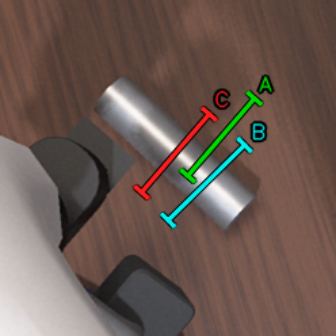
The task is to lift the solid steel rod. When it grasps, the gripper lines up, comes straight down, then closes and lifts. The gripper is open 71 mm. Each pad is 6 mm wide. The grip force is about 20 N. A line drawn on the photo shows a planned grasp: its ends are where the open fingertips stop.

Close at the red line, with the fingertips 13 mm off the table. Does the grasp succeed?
Yes.
